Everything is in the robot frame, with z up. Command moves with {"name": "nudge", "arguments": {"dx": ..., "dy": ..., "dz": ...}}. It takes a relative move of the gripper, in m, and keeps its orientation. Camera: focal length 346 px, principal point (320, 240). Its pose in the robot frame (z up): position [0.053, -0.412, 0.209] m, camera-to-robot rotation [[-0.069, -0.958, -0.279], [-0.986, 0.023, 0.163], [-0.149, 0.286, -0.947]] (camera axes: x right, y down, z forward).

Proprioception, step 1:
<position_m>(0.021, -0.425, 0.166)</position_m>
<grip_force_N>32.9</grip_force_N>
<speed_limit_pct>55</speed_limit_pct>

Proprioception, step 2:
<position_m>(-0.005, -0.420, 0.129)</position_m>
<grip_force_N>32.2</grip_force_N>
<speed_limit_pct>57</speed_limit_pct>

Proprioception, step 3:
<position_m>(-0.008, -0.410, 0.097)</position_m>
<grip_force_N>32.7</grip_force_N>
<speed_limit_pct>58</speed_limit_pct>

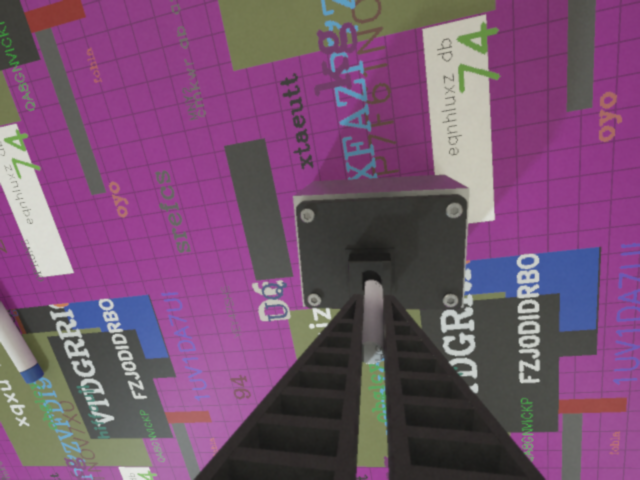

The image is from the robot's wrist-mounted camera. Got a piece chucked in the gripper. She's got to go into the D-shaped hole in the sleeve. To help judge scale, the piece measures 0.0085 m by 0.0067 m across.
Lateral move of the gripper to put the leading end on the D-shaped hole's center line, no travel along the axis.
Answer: {"name": "nudge", "arguments": {"dx": 0.000, "dy": 0.001, "dz": 0.000}}
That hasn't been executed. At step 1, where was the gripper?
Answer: (0.021, -0.425, 0.166)
